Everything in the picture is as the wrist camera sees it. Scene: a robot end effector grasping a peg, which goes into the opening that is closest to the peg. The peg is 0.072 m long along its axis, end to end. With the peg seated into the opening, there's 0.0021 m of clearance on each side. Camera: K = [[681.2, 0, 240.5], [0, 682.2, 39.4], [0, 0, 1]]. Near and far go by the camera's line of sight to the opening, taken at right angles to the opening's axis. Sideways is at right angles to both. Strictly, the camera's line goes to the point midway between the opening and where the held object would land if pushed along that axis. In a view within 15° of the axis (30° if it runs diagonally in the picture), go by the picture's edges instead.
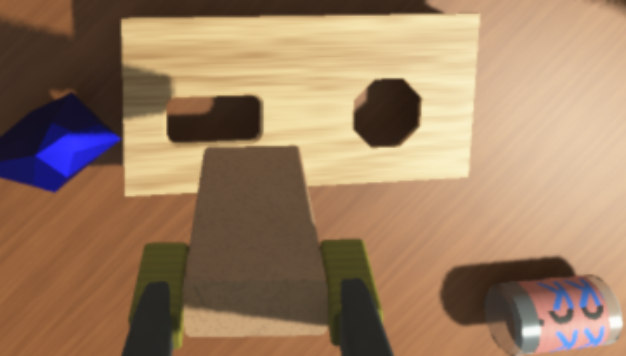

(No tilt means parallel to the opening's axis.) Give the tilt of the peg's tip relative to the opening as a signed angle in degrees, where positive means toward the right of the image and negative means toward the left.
+10°

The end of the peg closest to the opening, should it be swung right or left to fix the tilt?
It should be swung left.

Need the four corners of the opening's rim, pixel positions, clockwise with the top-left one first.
(166, 98), (261, 95), (260, 140), (166, 145)

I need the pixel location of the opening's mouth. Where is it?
(214, 120)

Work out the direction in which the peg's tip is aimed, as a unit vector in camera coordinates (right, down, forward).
[0.01, -0.23, 0.97]

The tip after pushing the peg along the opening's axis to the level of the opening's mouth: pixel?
(233, 130)

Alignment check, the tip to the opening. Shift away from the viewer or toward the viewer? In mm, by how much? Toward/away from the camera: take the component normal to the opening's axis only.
toward, 6.8 mm

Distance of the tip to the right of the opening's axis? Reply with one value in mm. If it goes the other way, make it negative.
4.7

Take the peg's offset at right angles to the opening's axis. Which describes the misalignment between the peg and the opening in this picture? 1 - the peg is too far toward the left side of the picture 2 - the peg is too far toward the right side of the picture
2

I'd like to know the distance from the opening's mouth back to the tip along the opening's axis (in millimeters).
35.8 mm

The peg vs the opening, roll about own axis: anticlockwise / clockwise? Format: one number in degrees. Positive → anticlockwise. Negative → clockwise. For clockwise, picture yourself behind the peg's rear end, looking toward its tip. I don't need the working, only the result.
2

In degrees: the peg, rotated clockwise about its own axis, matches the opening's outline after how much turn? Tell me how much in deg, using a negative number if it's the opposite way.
2
